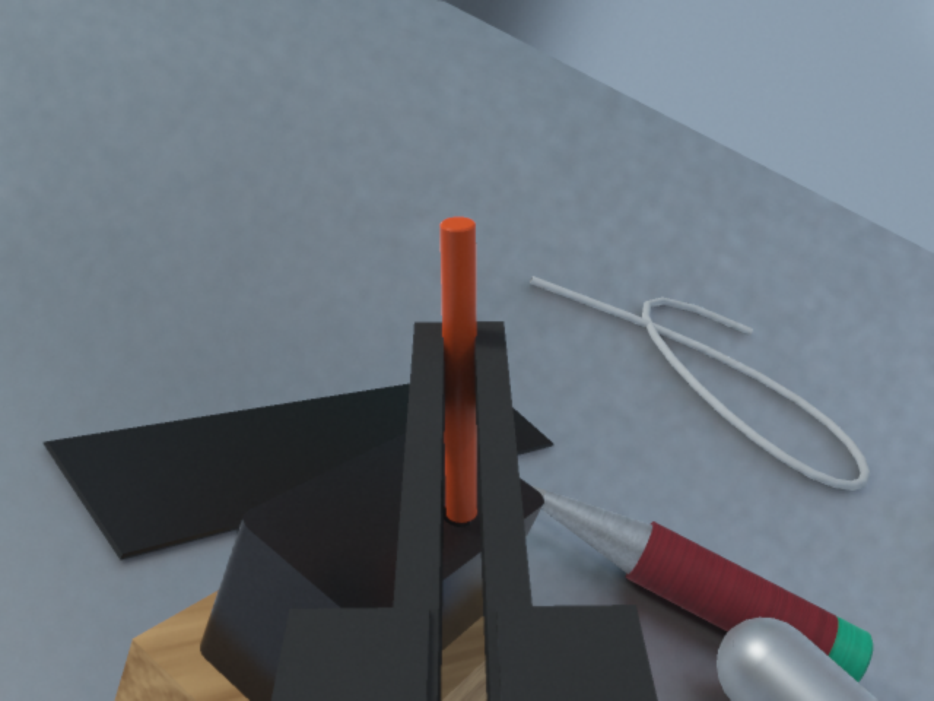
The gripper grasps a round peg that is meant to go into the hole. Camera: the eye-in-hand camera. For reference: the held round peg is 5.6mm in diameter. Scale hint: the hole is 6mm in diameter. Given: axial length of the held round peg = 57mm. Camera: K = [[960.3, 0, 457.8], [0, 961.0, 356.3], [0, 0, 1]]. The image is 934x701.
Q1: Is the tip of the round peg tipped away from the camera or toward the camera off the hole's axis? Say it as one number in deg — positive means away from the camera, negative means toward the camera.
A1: 7

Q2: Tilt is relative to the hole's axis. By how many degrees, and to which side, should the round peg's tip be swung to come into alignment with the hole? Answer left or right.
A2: 20 degrees, left

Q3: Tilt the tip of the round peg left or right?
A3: Left

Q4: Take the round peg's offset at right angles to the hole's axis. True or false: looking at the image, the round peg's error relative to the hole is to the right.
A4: True

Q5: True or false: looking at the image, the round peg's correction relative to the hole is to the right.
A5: False

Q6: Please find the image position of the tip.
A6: (461, 513)

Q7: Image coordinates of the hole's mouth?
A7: (455, 515)

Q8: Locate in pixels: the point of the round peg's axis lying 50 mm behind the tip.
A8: (458, 264)

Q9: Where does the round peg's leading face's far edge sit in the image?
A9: (465, 504)

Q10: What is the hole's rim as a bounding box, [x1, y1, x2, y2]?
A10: [440, 504, 470, 526]

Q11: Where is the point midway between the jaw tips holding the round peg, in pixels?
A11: (459, 352)

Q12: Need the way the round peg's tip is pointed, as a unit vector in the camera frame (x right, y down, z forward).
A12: [0.01, 0.87, 0.50]

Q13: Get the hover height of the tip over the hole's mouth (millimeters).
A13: 1 mm

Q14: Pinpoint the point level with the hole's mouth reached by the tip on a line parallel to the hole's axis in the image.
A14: (459, 518)
